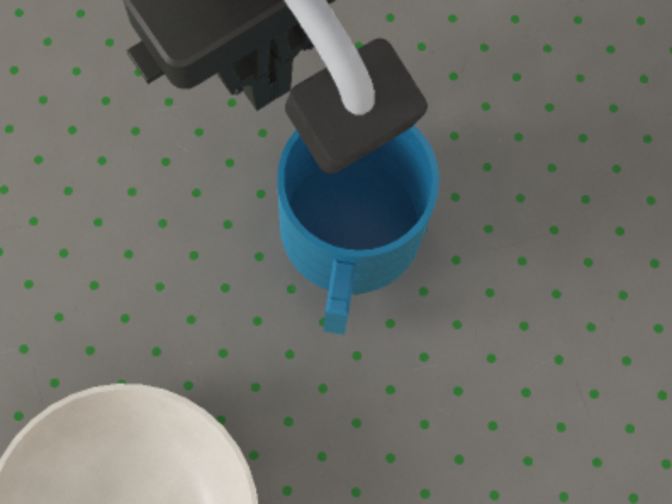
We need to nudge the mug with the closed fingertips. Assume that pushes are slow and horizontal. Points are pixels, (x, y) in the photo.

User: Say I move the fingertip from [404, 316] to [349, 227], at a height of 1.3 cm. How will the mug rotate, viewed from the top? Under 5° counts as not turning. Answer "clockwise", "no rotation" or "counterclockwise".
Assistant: no rotation

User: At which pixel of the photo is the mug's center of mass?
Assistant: [352, 216]

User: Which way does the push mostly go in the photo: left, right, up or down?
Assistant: up
